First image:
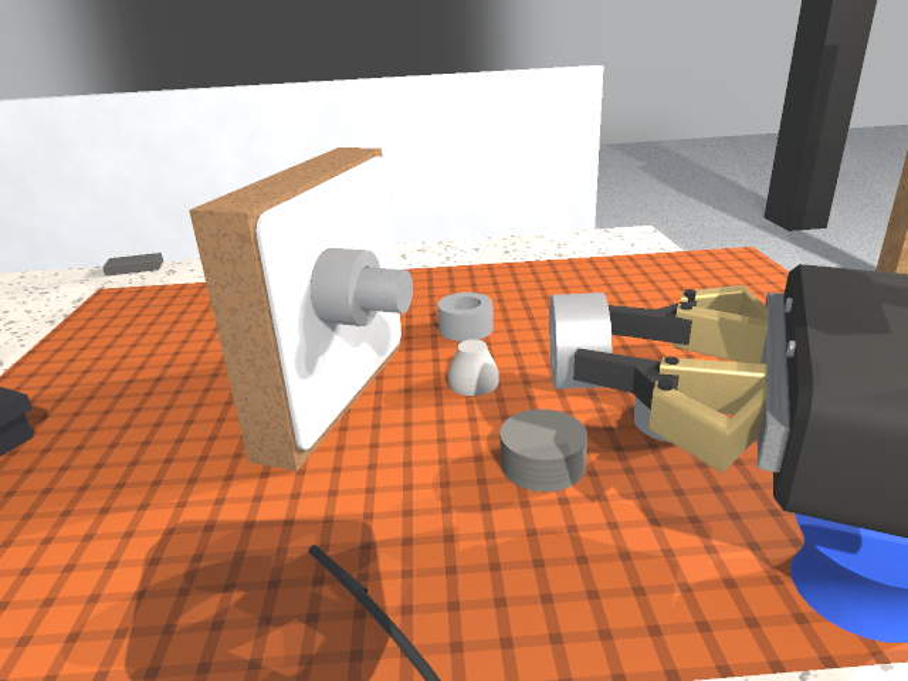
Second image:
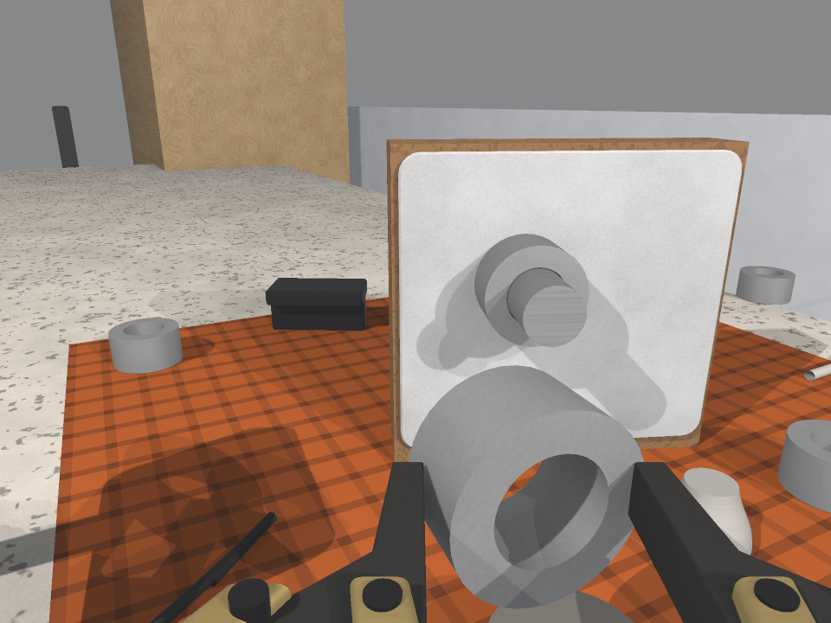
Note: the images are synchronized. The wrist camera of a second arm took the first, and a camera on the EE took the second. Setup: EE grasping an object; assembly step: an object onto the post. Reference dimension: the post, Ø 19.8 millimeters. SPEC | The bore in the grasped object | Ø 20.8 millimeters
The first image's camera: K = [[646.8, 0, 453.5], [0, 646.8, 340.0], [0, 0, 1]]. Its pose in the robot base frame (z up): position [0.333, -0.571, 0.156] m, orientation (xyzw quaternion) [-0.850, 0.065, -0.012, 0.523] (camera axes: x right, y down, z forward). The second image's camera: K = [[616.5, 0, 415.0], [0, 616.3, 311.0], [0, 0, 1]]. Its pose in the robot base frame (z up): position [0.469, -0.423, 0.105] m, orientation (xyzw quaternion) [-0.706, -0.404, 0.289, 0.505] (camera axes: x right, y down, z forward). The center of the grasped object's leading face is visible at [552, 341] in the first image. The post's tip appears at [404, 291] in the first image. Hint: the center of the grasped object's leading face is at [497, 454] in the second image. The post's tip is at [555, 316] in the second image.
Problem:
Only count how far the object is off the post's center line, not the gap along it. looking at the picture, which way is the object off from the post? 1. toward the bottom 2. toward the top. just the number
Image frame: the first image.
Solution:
1
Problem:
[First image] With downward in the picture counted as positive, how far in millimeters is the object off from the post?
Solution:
+15 mm
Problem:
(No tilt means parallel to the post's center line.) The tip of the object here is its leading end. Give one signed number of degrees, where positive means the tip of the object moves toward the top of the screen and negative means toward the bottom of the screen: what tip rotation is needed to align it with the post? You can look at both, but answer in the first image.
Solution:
8
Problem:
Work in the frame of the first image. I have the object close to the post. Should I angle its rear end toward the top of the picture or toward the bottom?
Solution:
Bottom
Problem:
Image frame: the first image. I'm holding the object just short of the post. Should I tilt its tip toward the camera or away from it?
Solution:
Away from the camera.
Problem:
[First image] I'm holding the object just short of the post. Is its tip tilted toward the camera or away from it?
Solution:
Toward the camera.
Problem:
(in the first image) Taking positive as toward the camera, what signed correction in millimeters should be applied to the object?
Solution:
-31 mm
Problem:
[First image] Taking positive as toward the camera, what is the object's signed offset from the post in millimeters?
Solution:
+31 mm
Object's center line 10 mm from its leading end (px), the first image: [579, 340]
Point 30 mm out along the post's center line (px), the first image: [467, 297]
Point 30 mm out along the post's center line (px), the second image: [590, 355]
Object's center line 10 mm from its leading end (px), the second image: [524, 482]
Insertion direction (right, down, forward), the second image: [-0.09, -0.32, 0.94]
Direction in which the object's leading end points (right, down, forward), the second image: [-0.34, -0.28, 0.90]
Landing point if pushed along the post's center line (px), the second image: [443, 320]
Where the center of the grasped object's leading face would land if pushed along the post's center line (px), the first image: [373, 323]
